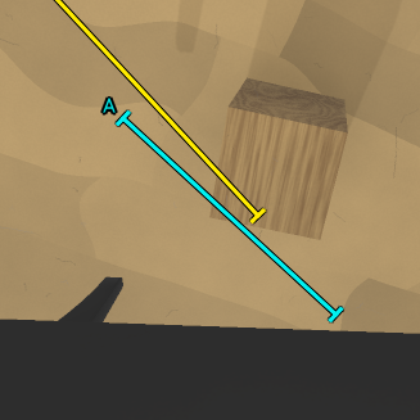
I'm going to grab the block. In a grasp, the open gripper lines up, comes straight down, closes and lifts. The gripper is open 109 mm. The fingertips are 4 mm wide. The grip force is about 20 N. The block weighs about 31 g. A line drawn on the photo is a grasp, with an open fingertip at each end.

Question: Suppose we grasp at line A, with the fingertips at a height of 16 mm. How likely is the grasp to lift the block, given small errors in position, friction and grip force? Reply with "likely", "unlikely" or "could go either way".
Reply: unlikely
